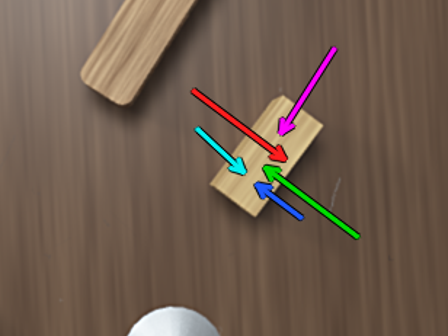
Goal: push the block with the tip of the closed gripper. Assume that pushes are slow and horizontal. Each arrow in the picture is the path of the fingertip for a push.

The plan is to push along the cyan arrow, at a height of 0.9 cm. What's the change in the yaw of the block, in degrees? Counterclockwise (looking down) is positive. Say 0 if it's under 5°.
30
